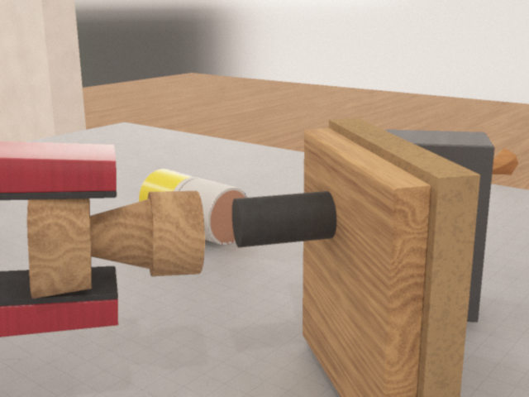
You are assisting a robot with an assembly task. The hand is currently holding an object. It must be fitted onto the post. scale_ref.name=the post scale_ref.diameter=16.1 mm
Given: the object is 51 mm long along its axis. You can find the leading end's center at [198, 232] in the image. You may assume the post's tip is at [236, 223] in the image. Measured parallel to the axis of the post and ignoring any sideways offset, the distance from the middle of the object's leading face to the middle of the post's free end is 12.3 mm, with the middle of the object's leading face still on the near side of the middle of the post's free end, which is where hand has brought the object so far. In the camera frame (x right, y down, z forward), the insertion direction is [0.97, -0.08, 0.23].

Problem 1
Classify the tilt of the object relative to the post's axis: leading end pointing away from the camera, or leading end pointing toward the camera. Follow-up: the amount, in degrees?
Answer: away, 1 degree
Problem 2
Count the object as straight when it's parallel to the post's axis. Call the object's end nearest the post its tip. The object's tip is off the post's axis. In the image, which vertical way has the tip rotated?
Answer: Down
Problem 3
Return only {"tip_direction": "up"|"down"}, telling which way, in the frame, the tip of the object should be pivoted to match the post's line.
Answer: {"tip_direction": "up"}
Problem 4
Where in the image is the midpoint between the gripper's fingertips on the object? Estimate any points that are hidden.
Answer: [116, 234]
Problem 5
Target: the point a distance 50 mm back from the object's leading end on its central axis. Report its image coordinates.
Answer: [35, 238]
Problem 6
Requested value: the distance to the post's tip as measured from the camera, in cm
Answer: 21.5 cm
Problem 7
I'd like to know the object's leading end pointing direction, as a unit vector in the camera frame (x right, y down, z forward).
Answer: [0.97, -0.02, 0.25]
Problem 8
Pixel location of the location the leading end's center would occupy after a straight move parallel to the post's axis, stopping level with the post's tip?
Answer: [235, 228]
